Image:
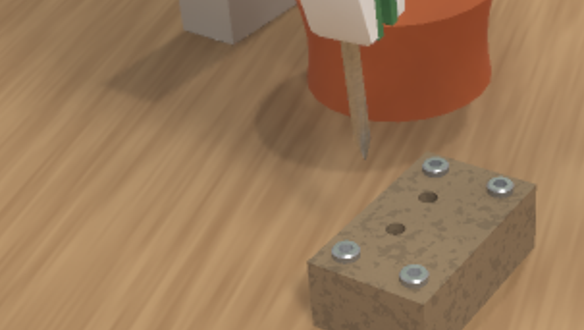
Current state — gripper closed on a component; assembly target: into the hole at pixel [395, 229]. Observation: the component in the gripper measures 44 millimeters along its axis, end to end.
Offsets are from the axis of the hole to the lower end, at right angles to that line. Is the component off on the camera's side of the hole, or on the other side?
the other side

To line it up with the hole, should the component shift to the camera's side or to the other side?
the camera's side

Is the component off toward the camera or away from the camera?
away from the camera

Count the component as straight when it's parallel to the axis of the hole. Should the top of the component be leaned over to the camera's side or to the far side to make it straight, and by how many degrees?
To the far side, 3 degrees.

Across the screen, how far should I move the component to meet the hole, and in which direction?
5 mm to the right

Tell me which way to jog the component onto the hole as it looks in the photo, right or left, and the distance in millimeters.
Right, 5 millimeters

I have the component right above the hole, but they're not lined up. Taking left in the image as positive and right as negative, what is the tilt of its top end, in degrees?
3°

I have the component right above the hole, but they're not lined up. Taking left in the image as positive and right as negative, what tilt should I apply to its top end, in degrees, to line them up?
-3°

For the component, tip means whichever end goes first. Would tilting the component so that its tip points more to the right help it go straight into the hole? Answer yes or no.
no
